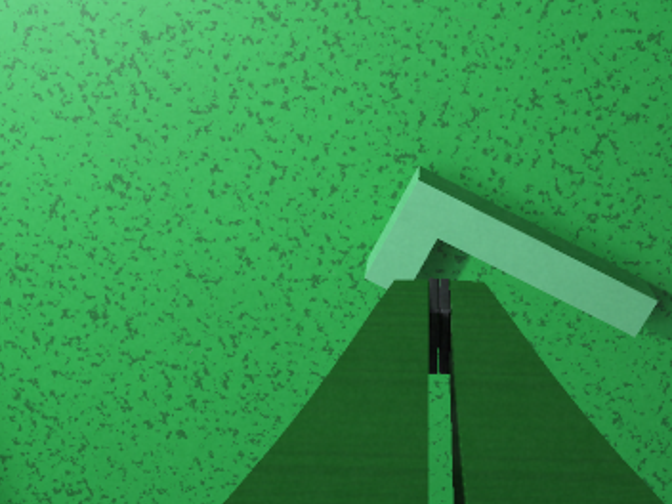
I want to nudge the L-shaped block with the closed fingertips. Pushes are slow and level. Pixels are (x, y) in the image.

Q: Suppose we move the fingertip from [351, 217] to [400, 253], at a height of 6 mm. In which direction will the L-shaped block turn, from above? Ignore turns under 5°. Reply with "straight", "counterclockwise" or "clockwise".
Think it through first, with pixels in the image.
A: In the image, it goes mostly right.
The center of mass is at [499, 250]. Projected to the push's height, it's at [498, 246].
The push's line passes below the center of mass.
Pushing right, below the center of mass, turns it counterclockwise.
Answer: counterclockwise
